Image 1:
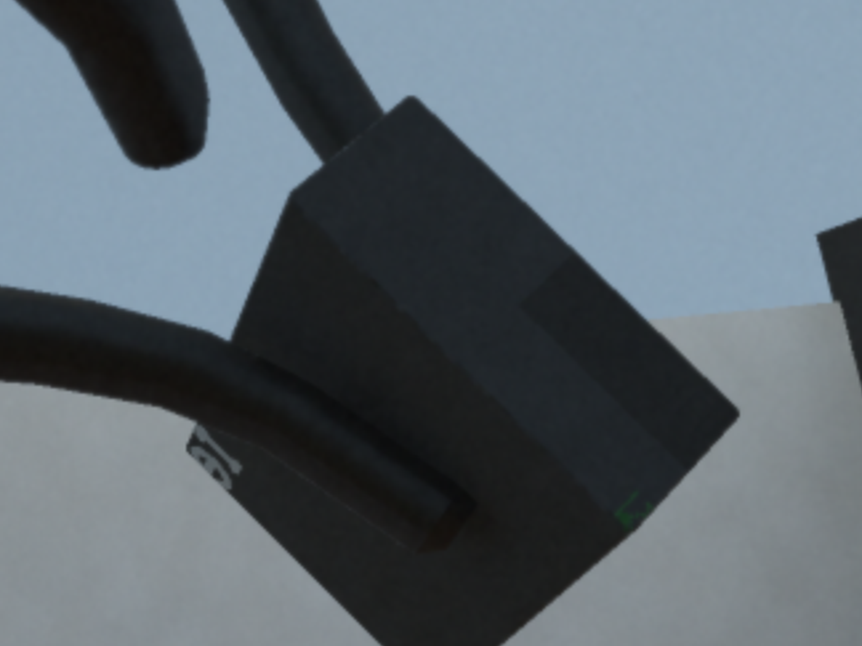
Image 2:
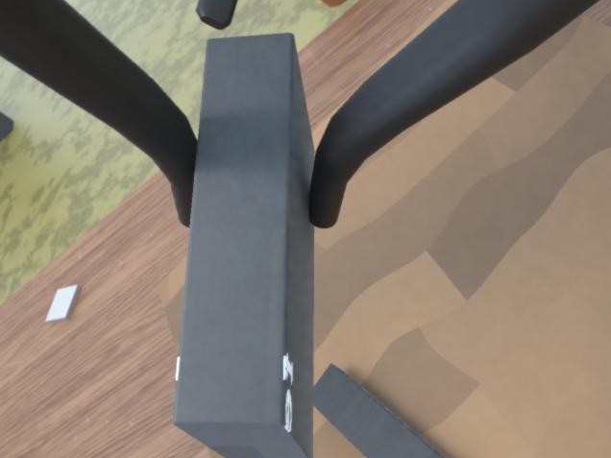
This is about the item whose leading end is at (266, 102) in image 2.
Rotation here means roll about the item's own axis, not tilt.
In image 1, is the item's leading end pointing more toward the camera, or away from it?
Toward
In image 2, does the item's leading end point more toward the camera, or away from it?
Away
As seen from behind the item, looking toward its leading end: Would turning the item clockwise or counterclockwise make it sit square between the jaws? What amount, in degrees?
10 deg clockwise
